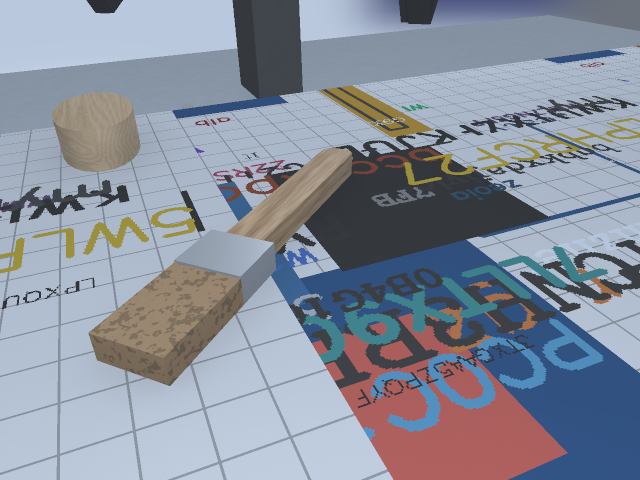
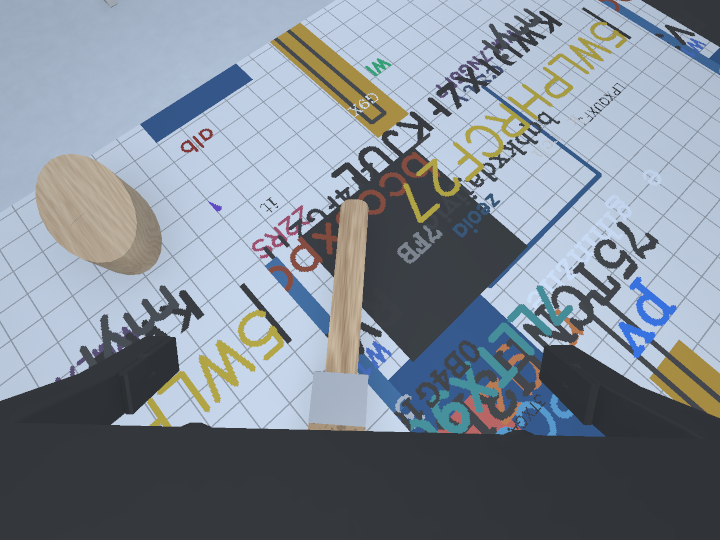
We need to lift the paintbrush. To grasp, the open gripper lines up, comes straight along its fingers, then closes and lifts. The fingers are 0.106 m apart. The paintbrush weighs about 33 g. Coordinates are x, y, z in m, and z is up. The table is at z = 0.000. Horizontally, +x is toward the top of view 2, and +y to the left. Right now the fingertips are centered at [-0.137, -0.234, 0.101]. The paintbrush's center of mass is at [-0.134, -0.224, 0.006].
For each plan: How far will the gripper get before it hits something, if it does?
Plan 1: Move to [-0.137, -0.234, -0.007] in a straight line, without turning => About 0.099 m
